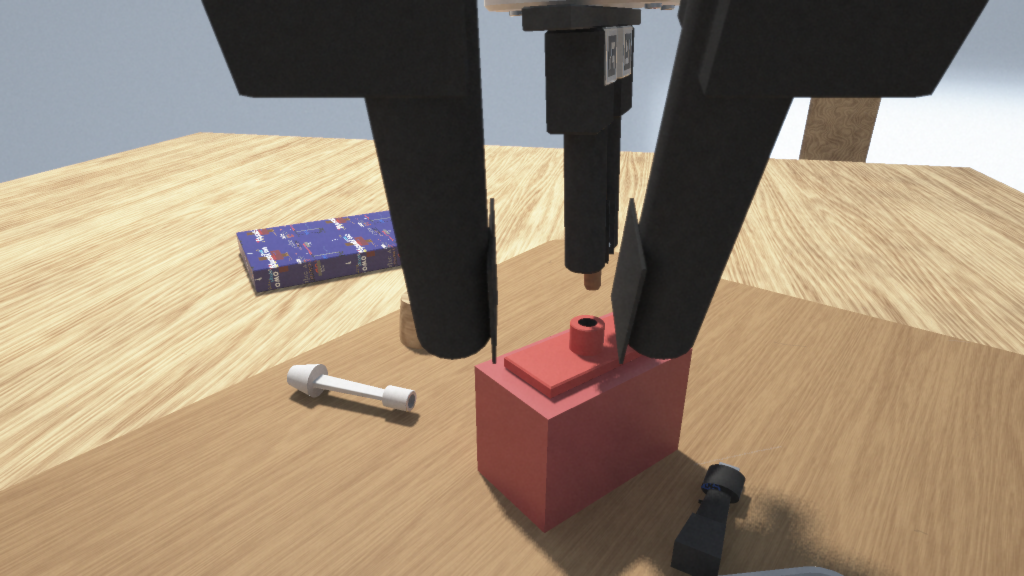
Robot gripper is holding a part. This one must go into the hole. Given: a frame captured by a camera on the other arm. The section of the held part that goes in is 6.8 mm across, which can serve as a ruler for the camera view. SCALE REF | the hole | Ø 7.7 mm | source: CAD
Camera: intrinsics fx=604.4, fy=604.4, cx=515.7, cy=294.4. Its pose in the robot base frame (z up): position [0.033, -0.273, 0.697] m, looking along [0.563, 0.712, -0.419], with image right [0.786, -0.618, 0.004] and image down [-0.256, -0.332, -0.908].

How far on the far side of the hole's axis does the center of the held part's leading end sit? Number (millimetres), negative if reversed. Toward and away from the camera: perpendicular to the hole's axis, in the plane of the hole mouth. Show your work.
Bottom at (592, 288), hole at (587, 322)
Gap along the axis ≈ 10.6 mm
Pushed straight in, it lands at (590, 312)
Its miss has a component of 10.1 px further from the camera
Scale that way ≈ 1.12 px/mm
Offset = 10.1 / 1.12 = 9.0 mm
So: 9.0
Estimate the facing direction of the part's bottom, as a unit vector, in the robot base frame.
[-0.06, -0.12, -0.99]
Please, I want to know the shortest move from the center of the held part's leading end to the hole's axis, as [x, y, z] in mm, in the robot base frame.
[-7.2, -5.5, 0.0]
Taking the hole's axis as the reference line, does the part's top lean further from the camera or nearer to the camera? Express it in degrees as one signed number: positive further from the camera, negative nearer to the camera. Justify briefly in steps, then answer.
If it were straight, the part would be seen about 66° from end-on
It's seen about 74° from end-on
Its top leans 74 - 66 = 8° further from the camera, so its bottom points nearer to the camera
So: 8
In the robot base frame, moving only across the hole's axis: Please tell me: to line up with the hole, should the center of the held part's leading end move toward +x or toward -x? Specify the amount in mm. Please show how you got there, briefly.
Move to the right ≈ -1.1 mm, along [0.69, -0.72, 0.00]
Move further from the camera ≈ -9.0 mm, along [0.72, 0.69, 0.00]
x: -1.1 × 0.69 + -9.0 × 0.72 = -7.2 mm
So: -x, 7.2 mm
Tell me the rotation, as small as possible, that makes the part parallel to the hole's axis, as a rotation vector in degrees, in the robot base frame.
[7, -4, 0]
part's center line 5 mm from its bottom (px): (592, 276)
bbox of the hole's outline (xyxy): [577, 317, 597, 326]
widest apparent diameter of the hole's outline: 20 px
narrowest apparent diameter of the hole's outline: 9 px
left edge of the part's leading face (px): (585, 288)
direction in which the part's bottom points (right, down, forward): [0.02, 0.96, 0.29]
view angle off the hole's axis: 63°
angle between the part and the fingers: 7°
